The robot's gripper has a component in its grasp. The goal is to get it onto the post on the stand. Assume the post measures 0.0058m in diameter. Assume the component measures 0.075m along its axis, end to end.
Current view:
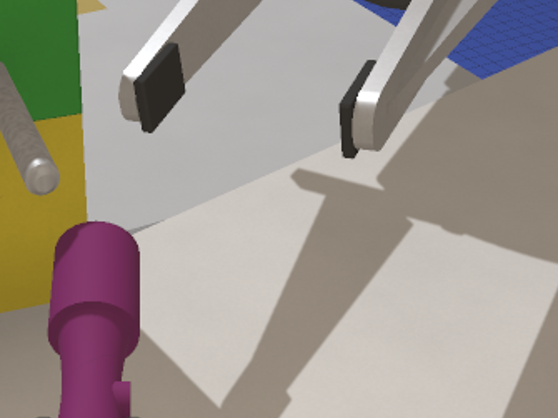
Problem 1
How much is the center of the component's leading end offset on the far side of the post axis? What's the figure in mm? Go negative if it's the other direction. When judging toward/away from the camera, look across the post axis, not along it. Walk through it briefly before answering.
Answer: Leading end at [97, 253], post at [44, 183]
Gap along the axis ≈ 2.3 mm
Pushed straight on, it lands at [93, 245]
Its miss has a component of 77.0 px to the far side
Scale that way ≈ 4.99 px/mm
Offset = 77.0 / 4.99 = 15.4 mm
=> 15.4
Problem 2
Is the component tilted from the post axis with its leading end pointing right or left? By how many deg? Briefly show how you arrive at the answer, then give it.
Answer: Leading end at [97, 253]
30 mm back along its center line: [91, 384]
If it were straight, that would be at [153, 364]
The difference has a component of 65.0 px left
At about 6.83 px/mm, that's 65.0 / 6.83 = 9.5 mm
Its back end leans asin(9.5 / 30) = 18° that way, so its leading end points right
=> 18° right
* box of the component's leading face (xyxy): [54, 220, 139, 284]
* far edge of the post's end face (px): [48, 191]
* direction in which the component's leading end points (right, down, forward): [0.00, -0.66, 0.75]
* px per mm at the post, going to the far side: 5.3
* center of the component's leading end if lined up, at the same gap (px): [48, 191]
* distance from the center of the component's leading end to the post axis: 15.6 mm
